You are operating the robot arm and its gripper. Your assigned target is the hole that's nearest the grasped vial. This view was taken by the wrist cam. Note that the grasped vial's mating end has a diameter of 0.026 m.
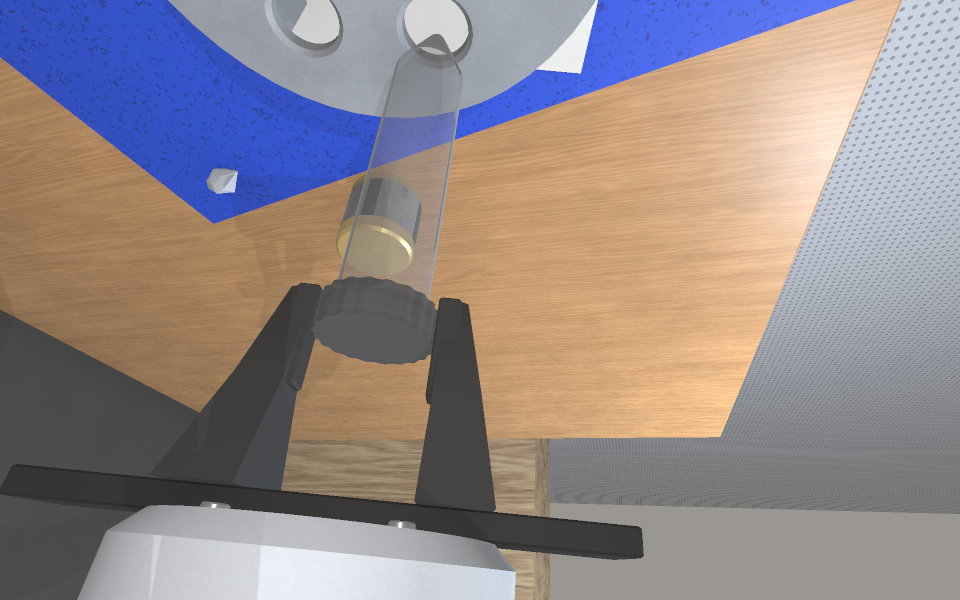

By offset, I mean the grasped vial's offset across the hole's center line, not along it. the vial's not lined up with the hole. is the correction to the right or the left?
to the left
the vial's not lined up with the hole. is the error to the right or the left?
to the right
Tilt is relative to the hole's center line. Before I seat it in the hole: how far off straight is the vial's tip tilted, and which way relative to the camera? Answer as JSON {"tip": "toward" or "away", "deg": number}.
{"tip": "toward", "deg": 4}
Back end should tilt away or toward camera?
toward
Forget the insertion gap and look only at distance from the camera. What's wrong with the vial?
Too far from the camera.
